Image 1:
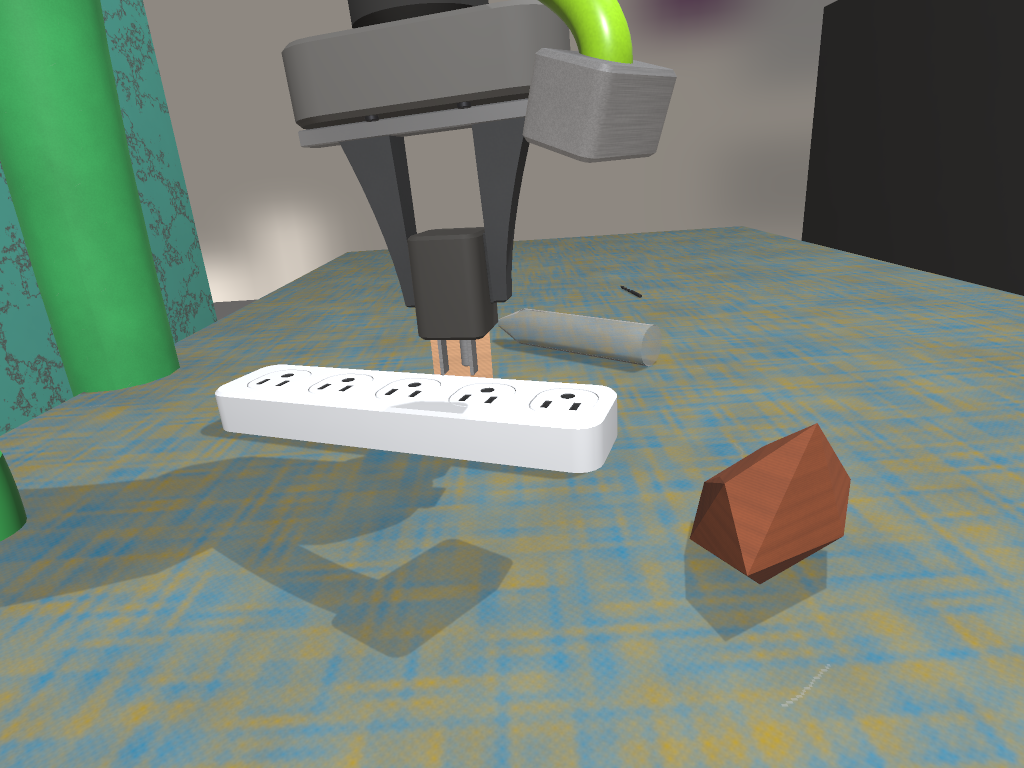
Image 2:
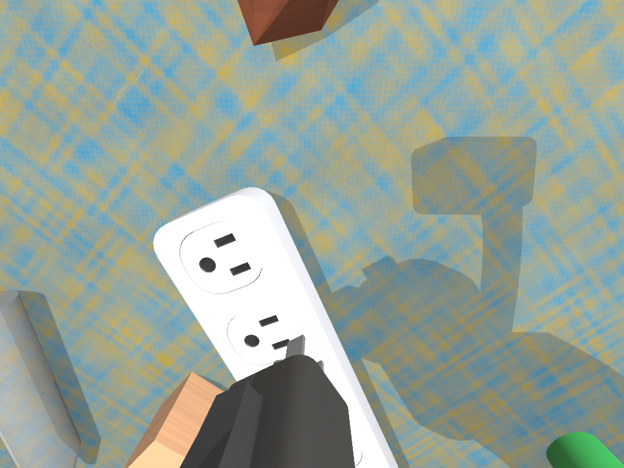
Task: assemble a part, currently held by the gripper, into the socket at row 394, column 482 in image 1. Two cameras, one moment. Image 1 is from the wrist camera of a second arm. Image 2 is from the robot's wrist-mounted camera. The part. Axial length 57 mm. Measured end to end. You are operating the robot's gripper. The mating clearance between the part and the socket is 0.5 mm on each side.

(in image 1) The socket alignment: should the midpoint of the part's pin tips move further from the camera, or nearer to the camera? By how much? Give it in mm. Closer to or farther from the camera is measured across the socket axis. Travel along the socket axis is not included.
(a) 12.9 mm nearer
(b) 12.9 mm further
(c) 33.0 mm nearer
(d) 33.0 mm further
b

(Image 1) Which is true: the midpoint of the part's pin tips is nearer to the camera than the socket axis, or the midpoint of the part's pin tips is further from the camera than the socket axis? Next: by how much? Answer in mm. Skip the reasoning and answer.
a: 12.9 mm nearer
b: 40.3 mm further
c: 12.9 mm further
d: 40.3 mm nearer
a

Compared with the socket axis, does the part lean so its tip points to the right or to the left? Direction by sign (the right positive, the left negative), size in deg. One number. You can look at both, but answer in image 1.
0

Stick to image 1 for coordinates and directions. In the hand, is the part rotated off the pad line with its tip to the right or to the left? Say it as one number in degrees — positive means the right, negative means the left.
-2

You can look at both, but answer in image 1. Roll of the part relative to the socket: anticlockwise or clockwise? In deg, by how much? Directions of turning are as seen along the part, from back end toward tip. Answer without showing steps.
8° anticlockwise
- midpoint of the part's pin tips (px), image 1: (463, 369)
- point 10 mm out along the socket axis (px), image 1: (480, 373)
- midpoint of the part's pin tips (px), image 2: (293, 357)
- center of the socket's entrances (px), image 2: (264, 336)
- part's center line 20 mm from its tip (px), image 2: (288, 408)
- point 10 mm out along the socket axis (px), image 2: (259, 353)
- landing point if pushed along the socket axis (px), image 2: (296, 327)
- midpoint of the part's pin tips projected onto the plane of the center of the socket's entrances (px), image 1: (466, 406)

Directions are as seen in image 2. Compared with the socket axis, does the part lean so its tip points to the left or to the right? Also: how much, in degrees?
0°

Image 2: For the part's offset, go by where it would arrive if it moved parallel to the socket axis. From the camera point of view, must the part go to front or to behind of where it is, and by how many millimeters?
To behind, 7.5 mm
